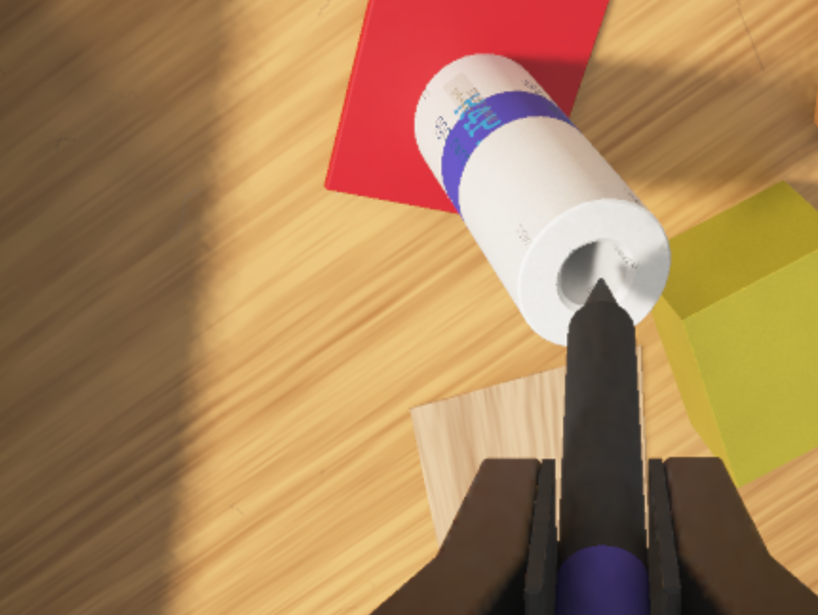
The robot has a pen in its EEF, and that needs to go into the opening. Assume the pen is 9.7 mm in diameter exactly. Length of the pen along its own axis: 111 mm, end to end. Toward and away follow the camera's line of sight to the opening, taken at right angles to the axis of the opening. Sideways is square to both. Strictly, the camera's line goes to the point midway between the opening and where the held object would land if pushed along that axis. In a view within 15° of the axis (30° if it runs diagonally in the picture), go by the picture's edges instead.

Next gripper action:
Swing the pen's tail end 14 degrees right and 17 degrees farther from the camera, pivoting on its leading end. Move the pen 0.8 mm closer to the camera. Then guide it straight in.
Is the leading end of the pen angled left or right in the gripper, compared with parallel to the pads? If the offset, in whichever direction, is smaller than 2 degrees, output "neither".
neither
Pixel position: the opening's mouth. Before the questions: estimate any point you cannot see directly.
(596, 277)
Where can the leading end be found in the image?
(601, 280)
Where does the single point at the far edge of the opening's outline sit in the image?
(613, 300)
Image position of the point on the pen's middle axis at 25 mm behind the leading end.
(601, 356)
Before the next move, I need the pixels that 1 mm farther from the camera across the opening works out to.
5.3
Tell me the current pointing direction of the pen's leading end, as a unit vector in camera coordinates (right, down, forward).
[0.02, -0.58, 0.82]
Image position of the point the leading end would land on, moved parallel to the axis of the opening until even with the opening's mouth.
(600, 279)
